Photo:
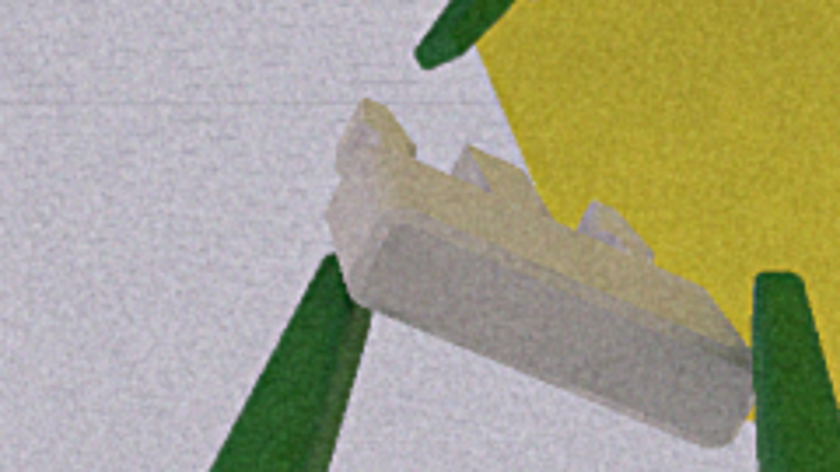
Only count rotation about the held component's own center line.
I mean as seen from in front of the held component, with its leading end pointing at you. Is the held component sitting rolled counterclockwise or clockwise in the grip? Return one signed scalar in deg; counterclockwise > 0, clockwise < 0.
26.3

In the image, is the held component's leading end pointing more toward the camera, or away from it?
Away

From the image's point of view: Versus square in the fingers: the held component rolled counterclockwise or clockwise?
Clockwise

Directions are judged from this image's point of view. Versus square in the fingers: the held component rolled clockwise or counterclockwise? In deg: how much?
Clockwise, 26.3°
